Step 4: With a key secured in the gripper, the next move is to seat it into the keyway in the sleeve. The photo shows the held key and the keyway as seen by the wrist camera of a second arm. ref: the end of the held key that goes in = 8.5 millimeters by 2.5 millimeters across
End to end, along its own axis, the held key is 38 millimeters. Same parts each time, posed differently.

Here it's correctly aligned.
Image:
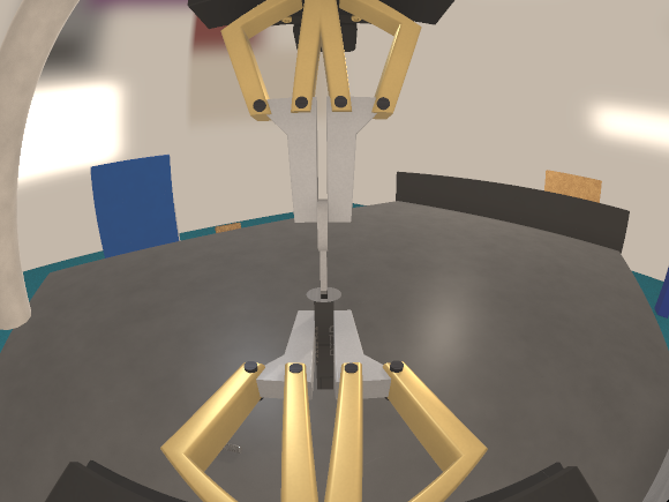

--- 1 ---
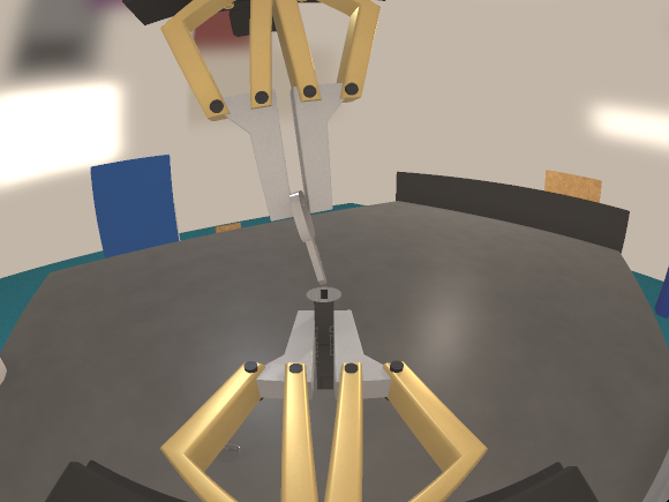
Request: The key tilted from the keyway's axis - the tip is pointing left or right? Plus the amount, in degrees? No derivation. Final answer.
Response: right, 15°
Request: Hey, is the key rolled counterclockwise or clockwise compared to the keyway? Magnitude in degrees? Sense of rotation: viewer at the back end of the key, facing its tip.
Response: clockwise, 1°
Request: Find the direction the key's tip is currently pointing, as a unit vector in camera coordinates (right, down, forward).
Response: [0.27, 0.93, 0.25]

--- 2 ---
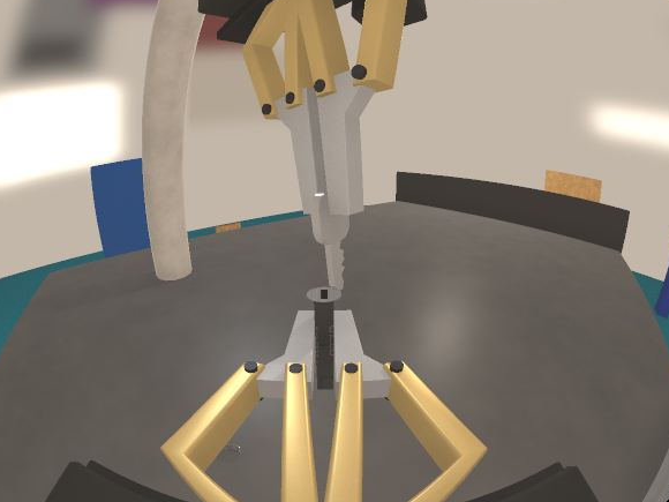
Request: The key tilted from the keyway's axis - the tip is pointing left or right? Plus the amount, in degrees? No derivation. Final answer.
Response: right, 5°
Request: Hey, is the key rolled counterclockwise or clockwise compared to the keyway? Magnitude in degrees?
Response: clockwise, 35°
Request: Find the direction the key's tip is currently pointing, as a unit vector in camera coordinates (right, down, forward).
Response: [0.11, 0.96, 0.25]

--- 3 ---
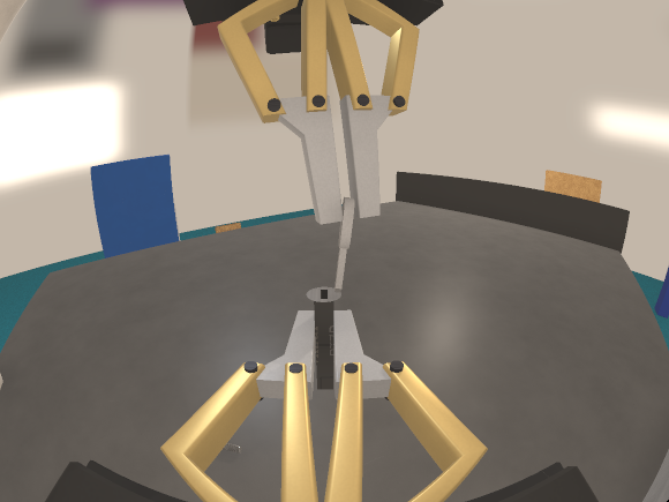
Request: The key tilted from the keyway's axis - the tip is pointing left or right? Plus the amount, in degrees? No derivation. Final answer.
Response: left, 7°
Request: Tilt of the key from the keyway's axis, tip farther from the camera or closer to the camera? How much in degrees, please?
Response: closer, 1°
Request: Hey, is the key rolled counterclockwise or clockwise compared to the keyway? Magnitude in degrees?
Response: clockwise, 2°
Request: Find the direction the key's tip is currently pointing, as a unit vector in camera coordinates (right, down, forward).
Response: [-0.10, 0.96, 0.24]
